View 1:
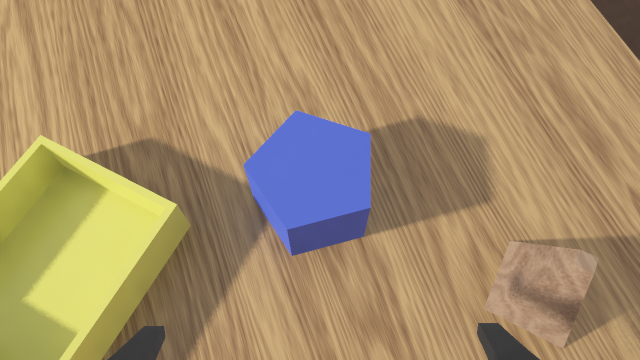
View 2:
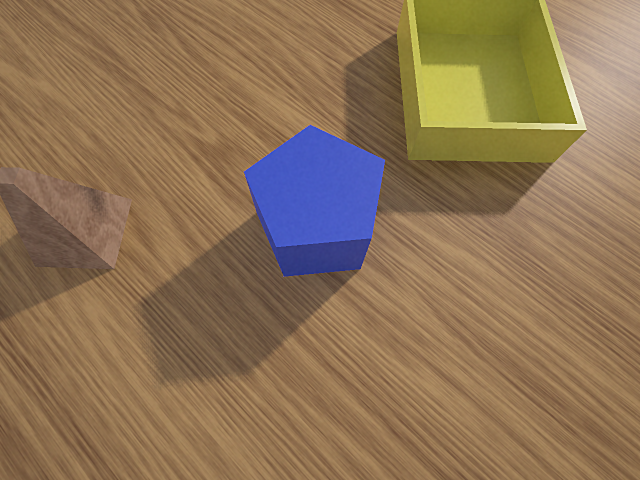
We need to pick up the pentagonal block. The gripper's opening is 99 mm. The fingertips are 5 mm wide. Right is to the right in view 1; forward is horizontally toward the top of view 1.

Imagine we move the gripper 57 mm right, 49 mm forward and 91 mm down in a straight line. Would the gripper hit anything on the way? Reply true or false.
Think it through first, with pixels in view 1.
Path of the gripper's tip: (321, 329) to (429, 260)
Height above the table: 98 mm to 7 mm
After 85 mm, a finger hits the wooden pyramid at (535, 284).
Answer: true
